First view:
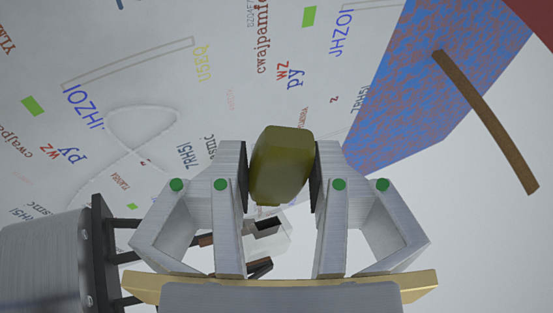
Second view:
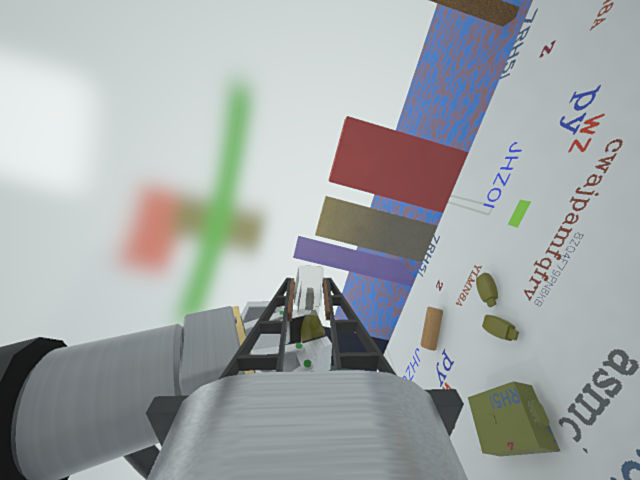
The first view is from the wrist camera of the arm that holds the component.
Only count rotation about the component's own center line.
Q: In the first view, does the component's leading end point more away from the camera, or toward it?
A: away
